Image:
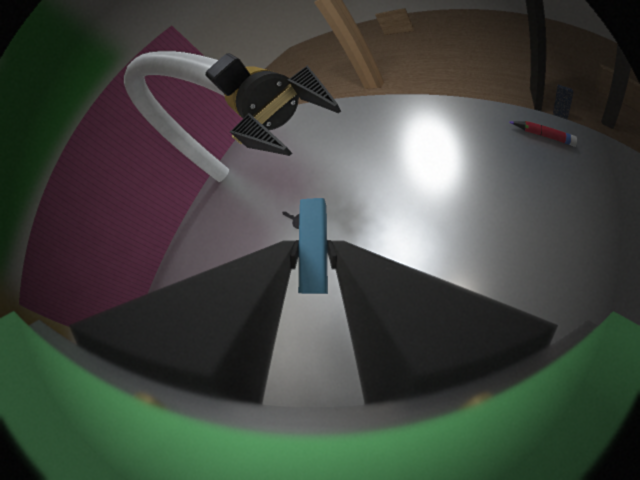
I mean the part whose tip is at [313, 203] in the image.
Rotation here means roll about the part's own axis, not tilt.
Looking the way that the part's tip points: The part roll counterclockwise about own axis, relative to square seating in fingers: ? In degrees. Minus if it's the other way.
9

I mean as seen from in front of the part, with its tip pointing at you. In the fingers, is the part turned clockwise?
Yes

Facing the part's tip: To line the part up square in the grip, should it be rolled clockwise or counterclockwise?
Counterclockwise

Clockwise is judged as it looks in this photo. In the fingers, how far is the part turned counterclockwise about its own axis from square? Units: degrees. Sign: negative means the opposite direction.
9
